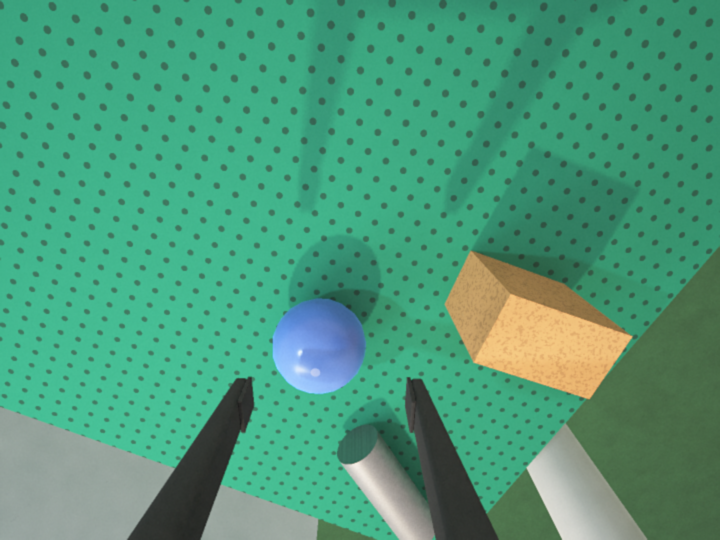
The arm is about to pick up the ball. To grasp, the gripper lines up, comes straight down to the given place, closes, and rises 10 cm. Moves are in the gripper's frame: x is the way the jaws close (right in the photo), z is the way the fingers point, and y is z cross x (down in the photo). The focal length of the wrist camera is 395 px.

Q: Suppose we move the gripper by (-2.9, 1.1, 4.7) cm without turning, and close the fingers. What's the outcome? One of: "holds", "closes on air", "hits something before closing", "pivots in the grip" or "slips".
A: hits something before closing

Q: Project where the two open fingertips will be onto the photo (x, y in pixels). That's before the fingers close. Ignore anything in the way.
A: (223, 356) and (345, 356)

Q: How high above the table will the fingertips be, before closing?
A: 3.7 cm

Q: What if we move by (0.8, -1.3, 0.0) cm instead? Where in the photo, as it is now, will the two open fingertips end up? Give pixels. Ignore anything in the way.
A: (269, 368) and (424, 368)

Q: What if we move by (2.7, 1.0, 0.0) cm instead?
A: (310, 408) and (458, 408)

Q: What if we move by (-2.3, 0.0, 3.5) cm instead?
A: (226, 349) and (356, 350)

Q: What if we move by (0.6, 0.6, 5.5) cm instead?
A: (285, 341) and (403, 341)

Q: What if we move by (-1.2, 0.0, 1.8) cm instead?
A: (237, 367) and (377, 368)

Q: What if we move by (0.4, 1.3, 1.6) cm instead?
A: (271, 391) and (408, 391)

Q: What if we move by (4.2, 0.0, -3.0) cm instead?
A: (340, 439) and (517, 439)

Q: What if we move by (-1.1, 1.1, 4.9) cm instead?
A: (256, 353) and (376, 354)
